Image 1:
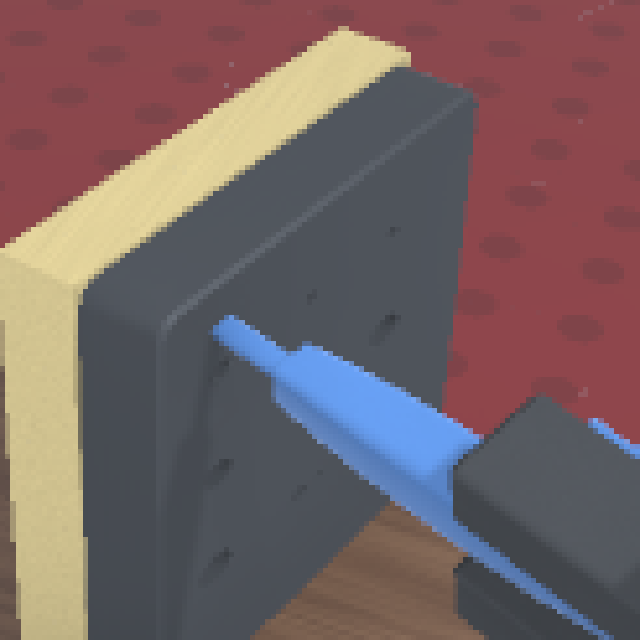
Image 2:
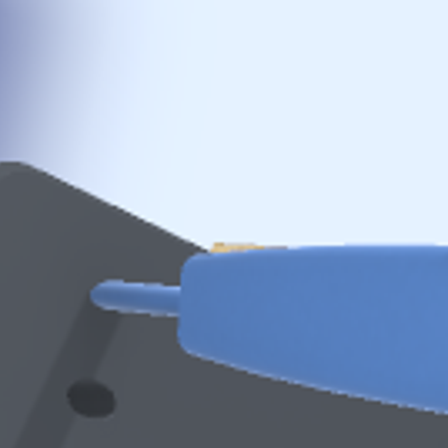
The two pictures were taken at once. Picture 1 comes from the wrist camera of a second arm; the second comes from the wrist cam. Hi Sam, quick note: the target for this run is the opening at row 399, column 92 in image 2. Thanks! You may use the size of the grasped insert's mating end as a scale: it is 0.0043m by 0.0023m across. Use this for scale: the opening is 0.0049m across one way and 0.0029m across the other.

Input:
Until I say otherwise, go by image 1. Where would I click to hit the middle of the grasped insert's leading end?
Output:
(222, 326)

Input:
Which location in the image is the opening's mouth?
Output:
(220, 371)

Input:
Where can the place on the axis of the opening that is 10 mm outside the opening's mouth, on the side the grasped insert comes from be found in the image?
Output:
(279, 398)

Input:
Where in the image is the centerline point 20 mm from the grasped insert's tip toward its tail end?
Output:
(334, 401)

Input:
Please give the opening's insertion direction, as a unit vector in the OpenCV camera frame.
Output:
[-0.82, -0.36, 0.43]

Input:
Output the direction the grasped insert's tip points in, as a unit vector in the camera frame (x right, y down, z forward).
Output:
[-0.76, -0.50, 0.43]

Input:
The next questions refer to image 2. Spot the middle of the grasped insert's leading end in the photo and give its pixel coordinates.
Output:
(113, 295)

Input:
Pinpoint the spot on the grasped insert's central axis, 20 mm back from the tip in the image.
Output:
(290, 312)

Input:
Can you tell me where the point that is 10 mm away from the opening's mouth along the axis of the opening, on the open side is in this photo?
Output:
(190, 400)

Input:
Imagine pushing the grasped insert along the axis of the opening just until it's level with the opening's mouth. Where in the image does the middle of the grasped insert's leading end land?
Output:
(109, 295)

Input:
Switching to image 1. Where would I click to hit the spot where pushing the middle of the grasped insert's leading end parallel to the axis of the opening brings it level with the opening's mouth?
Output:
(219, 324)

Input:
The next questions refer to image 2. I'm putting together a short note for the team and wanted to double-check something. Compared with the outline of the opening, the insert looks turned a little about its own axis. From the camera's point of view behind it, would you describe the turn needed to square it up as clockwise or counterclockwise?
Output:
Clockwise

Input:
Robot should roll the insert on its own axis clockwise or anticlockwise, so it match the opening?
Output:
clockwise

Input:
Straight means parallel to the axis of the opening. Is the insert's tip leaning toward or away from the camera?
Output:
It's leaning away from the camera.

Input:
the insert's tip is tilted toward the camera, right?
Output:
no

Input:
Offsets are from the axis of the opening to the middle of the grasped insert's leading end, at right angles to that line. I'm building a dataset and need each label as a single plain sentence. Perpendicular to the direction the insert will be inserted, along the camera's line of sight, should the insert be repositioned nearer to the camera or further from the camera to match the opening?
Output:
It should be repositioned nearer to the camera.

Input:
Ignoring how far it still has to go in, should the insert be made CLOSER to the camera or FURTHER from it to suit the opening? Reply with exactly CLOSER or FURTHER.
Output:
CLOSER

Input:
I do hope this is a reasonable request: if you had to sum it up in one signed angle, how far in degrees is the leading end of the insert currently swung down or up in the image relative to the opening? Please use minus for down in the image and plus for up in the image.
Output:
+4.9°

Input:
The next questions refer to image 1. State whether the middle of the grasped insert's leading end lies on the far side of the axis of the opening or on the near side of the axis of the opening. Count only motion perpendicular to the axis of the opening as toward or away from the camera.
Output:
Near side

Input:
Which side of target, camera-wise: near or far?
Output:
Near.
